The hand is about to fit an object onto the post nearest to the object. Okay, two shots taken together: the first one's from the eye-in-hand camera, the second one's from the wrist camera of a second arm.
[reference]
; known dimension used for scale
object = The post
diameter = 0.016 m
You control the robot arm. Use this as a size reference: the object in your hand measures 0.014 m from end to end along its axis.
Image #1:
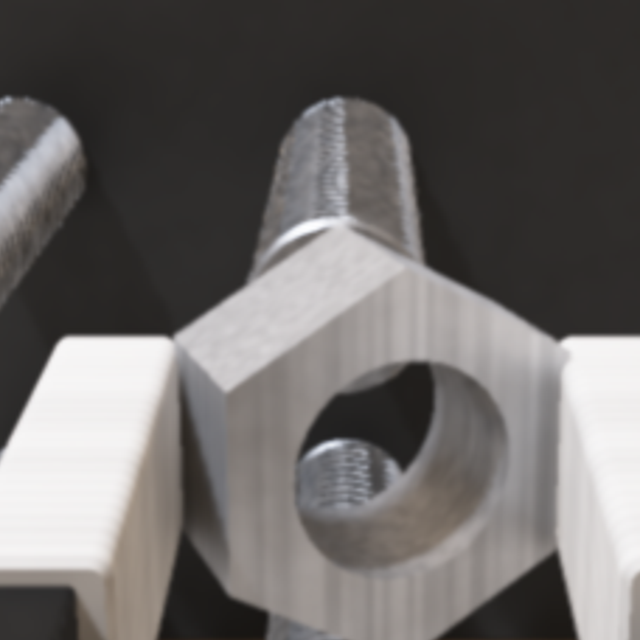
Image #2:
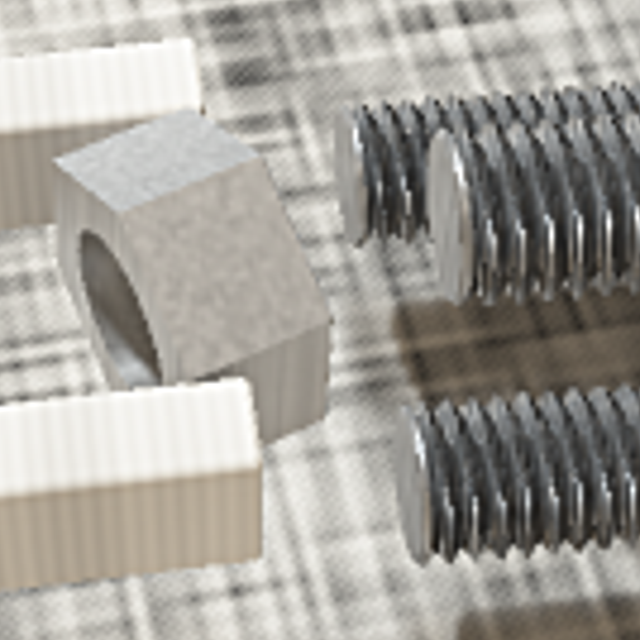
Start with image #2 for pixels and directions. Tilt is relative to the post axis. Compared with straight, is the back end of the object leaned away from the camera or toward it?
Toward the camera

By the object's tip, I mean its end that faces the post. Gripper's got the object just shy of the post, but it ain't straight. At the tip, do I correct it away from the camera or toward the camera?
Toward

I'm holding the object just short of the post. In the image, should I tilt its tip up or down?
Down

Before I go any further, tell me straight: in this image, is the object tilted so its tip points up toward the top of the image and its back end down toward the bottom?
Yes

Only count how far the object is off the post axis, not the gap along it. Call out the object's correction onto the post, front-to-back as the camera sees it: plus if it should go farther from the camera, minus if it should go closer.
-2.7 mm

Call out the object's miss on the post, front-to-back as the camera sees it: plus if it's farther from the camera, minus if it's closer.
+2.7 mm

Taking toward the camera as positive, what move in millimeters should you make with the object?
2.7 mm

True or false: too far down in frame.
True
